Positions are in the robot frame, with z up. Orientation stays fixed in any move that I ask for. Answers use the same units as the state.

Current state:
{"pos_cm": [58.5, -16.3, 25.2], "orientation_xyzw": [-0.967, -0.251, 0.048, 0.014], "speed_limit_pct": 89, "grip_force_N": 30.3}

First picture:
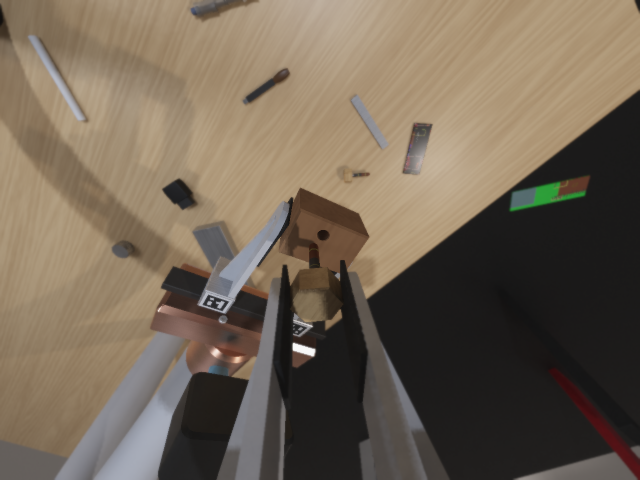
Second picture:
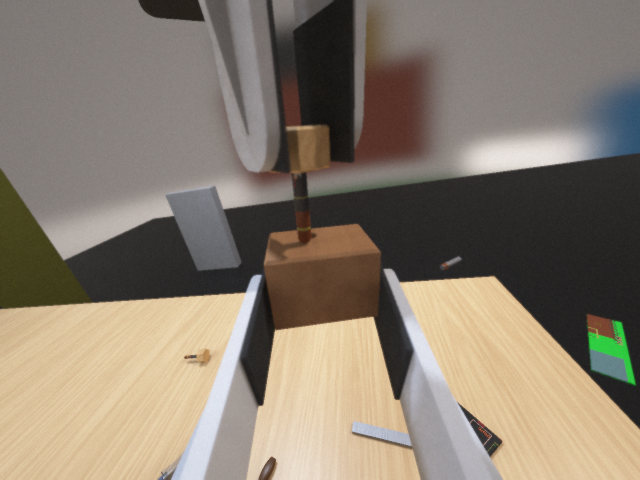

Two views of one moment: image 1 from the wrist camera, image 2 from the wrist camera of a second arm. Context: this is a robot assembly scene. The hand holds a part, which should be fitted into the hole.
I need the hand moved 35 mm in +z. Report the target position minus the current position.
[0.0, 0.0, 3.5]

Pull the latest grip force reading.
30.3 N
